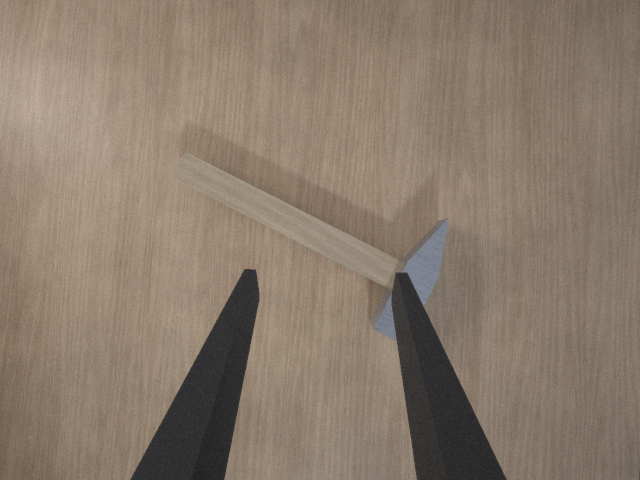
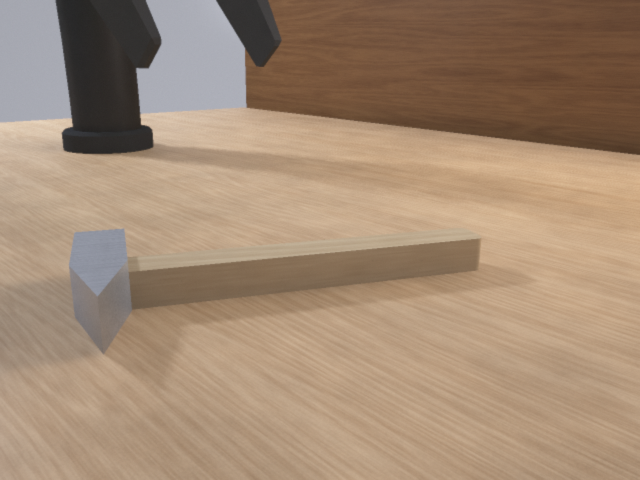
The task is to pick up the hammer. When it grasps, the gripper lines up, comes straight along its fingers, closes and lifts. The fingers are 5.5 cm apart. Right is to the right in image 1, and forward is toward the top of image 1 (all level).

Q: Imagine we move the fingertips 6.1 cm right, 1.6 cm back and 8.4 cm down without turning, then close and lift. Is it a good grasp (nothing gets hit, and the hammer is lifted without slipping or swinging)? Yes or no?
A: No
